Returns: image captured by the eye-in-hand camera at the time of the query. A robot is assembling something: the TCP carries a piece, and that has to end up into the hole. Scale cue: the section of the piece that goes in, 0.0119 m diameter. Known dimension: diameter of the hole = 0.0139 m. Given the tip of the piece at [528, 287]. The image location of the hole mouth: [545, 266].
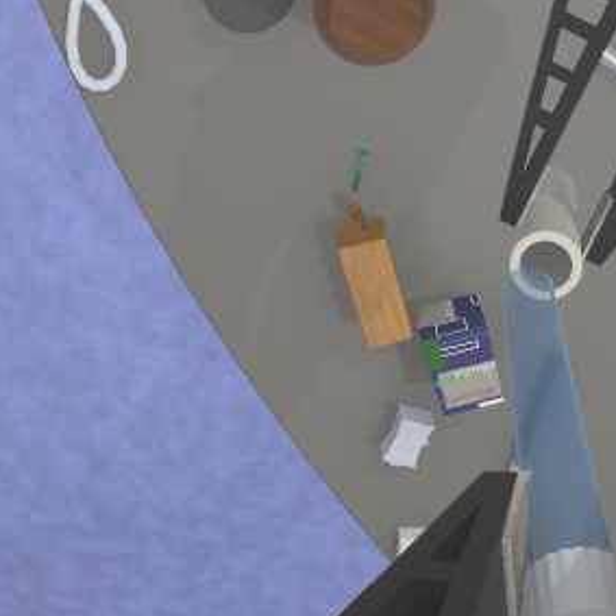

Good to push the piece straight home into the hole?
Not yet. Swing the piece's tail end 5 degrees left and 6 degrees to the near side, pivoting on its leading end. Shift the piece 4.1 mm right and 2.5 mm to the far side. Then slide it straight in.
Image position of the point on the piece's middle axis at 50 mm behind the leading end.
[547, 419]
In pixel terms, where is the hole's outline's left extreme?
[519, 264]
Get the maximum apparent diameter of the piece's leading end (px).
46 px
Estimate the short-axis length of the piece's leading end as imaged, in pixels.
40 px
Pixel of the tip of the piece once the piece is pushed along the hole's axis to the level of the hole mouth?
[530, 256]
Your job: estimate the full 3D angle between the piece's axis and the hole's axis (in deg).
8 degrees
